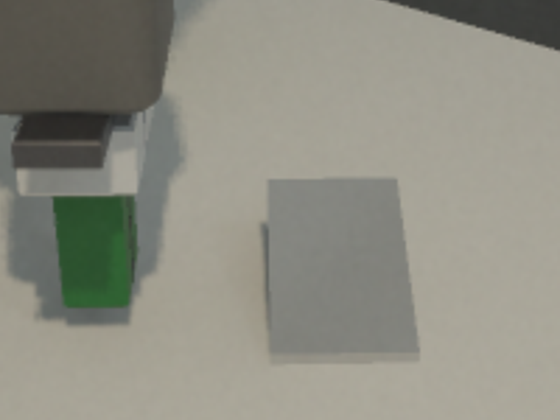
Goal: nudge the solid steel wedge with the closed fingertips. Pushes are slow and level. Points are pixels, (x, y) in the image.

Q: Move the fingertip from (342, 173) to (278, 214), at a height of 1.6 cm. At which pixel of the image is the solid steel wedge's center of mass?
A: (335, 261)

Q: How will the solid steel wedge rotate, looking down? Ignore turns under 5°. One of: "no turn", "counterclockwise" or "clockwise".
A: counterclockwise
